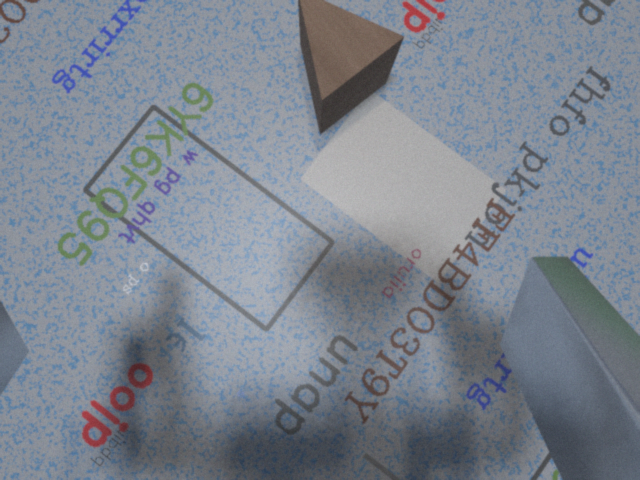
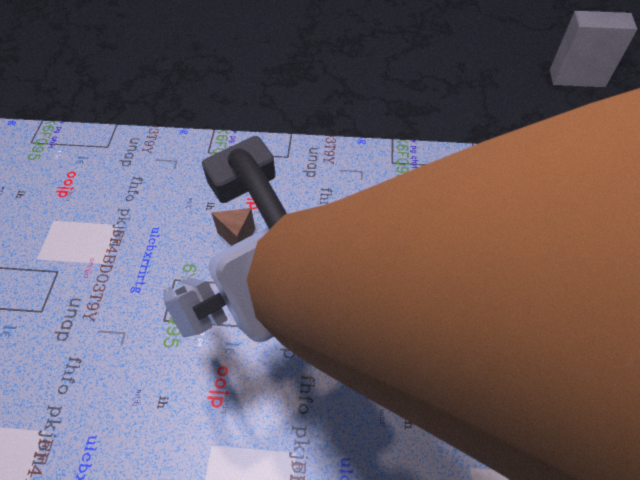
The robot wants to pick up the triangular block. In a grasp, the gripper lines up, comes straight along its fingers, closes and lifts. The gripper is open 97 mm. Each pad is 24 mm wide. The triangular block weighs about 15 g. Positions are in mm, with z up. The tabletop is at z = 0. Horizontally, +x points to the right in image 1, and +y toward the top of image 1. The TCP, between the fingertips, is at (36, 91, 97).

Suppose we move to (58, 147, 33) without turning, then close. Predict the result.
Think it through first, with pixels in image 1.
Open fingertips: (206, 132) and (487, 131)
Their height above the table: 33 mm
Way in: clear.
Between the pads: nothing. They close 3 mm short of it.
Answer: The fingers miss it, and close on air.

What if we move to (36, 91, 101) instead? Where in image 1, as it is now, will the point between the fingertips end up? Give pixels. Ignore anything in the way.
(260, 309)

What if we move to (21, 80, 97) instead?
(183, 368)

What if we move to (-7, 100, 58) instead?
(122, 264)

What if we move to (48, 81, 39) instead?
(321, 325)

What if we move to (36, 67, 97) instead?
(261, 436)

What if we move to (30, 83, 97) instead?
(232, 349)

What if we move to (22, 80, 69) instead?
(217, 344)
